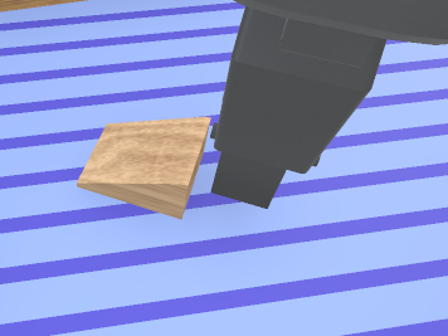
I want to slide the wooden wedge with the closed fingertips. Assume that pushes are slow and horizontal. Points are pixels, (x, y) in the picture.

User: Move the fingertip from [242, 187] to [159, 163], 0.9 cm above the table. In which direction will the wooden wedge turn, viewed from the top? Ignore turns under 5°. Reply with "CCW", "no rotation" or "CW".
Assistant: no rotation
